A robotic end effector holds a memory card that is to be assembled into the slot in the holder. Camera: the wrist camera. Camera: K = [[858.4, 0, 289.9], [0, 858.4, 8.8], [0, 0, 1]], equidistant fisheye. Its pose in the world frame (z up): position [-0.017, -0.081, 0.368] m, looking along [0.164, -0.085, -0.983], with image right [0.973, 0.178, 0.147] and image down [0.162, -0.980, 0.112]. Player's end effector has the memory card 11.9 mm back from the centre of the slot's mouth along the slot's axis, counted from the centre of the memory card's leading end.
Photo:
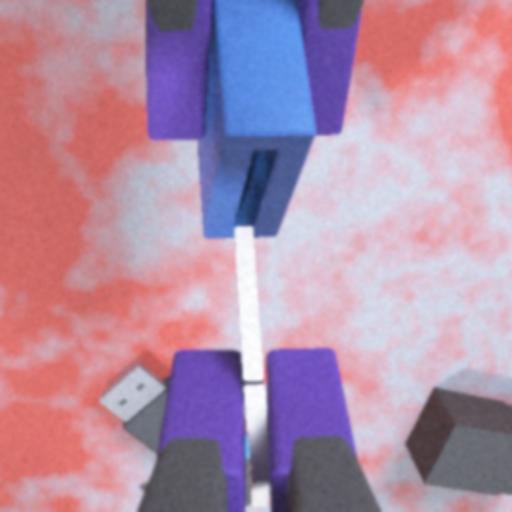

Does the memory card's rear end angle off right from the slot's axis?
No

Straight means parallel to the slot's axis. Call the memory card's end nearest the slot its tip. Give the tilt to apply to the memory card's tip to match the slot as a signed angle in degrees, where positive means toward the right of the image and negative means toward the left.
-2°

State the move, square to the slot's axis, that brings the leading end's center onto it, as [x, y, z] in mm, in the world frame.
[2.9, -1.2, -1.7]

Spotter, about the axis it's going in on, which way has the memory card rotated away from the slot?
Counterclockwise

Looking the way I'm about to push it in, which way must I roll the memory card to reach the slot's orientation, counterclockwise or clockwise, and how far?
Clockwise, 7°.

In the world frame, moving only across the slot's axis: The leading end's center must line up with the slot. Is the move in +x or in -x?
+x

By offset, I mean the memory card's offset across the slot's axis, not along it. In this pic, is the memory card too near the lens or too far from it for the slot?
Too near

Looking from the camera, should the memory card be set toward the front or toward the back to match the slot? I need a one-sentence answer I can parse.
It should be set toward the back.

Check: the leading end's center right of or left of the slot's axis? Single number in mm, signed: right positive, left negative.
-2

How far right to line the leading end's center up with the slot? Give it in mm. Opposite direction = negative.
2

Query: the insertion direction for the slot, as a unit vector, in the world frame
[-0.14, 0.70, -0.71]

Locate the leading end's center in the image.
(244, 263)

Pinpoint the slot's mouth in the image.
(254, 193)

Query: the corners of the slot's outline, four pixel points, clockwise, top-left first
(253, 151), (279, 150), (254, 228), (233, 228)

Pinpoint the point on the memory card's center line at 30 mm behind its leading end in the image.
(259, 480)

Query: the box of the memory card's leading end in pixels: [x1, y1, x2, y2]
[235, 225, 252, 294]

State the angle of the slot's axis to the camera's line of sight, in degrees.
64°

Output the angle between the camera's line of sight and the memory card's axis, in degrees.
67°

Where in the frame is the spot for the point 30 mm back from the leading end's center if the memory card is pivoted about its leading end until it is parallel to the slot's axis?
(267, 480)

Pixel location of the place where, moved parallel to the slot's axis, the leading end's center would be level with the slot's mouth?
(237, 186)
